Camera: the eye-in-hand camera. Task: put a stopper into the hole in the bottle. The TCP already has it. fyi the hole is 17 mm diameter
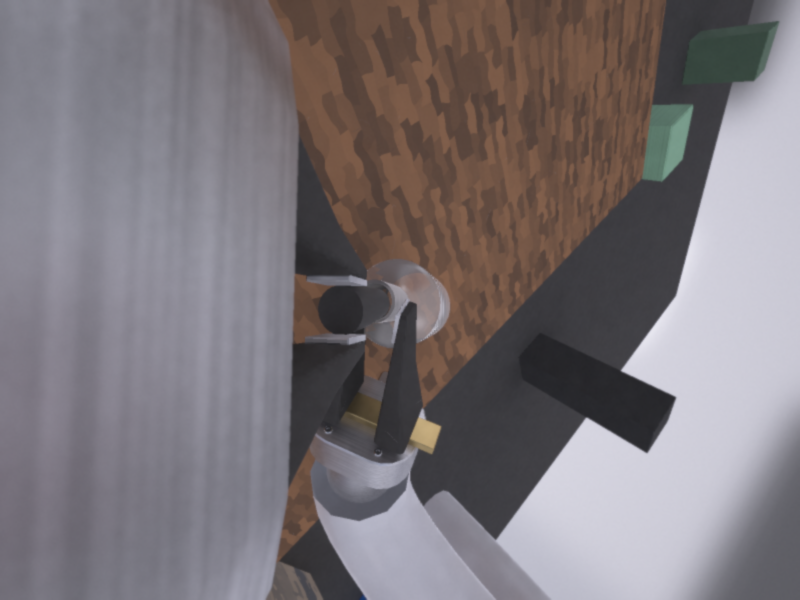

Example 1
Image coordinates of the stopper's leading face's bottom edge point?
(374, 318)

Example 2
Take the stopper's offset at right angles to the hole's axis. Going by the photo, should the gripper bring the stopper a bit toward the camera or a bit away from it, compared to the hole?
A bit away from the camera, 2.9 mm.

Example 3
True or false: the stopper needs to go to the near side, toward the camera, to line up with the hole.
False

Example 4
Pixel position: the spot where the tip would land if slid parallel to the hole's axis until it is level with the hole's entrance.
(379, 303)

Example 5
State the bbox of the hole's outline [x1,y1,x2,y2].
[356, 282, 391, 319]

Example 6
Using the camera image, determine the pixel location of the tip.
(375, 303)

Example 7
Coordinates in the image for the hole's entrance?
(373, 301)

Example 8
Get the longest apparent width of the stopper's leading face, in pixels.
30

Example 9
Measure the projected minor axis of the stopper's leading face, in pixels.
27

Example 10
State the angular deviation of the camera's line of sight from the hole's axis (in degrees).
16

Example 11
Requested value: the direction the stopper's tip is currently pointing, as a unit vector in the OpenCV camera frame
[0.31, -0.07, 0.95]

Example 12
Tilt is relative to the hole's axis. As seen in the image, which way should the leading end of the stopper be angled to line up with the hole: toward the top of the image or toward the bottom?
bottom

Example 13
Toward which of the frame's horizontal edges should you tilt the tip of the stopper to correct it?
Toward the bottom edge

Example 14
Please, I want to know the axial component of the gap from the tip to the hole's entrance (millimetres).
6.9

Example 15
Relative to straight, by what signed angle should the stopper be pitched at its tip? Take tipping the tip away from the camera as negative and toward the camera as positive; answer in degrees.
-6°

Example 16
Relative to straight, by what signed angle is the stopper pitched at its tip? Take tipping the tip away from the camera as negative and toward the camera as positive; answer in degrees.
+6°

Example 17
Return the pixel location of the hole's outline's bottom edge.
(372, 319)

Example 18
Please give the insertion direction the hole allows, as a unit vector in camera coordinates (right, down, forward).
[0.20, 0.04, 0.98]
